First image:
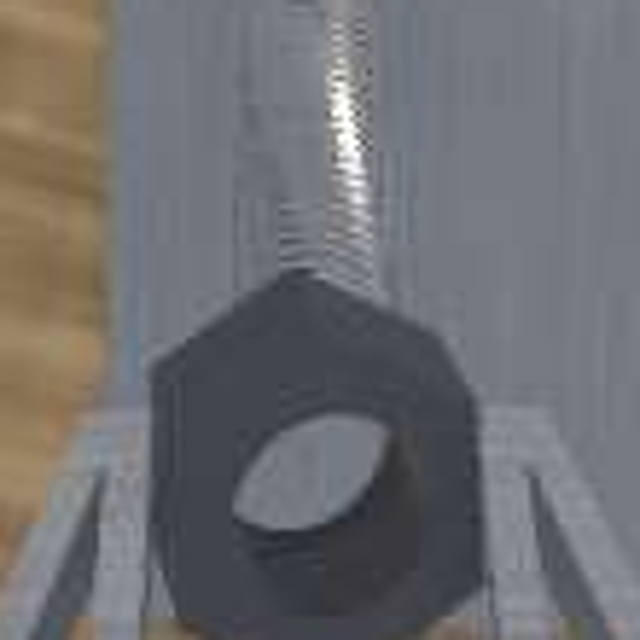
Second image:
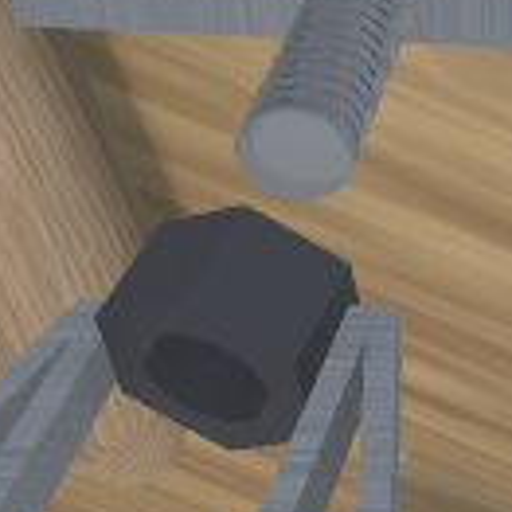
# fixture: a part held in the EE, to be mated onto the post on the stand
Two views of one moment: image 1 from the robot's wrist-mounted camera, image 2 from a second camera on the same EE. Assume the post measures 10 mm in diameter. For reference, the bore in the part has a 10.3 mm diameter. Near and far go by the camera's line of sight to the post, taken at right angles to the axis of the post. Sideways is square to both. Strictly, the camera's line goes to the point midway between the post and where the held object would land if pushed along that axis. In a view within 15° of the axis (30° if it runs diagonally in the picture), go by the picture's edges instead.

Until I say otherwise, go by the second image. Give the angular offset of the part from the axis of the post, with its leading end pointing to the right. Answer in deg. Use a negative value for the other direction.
9
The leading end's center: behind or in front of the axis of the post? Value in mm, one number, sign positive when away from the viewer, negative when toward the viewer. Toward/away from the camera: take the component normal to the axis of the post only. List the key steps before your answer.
The second image: leading end at [266, 278], post at [293, 159]
The first image: leading end at [294, 433], post at [312, 354]
Let g be the gap along the axis, d the offset away from the second image's camera, and s the offset to the right in the second image
s ≈ 1.8 mm
In the second image it looks 8.6 mm out along the axis: 0.73 g + 0.68 d - 0.01 s = 8.6
In the first image it looks 3.8 mm out along the axis: 0.55 g - 0.77 d - 0.33 s = 3.8
Solving: g = 10.3 mm, d = 1.6 mm
Final answer: 1.6
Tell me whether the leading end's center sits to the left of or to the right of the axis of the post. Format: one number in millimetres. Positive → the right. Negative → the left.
1.8
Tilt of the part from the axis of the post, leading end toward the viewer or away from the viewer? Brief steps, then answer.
If it were straight, the part would be seen about 50° from end-on
It's seen about 62° from end-on
Its back end leans 62 - 50 = 12° away from the viewer, so its leading end points toward the viewer
Final answer: toward
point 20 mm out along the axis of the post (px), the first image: [315, 597]
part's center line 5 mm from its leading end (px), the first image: [315, 481]
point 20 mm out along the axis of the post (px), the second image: [203, 365]
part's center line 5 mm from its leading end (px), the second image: [231, 336]
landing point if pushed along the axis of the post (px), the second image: [308, 179]
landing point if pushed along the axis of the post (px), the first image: [294, 319]
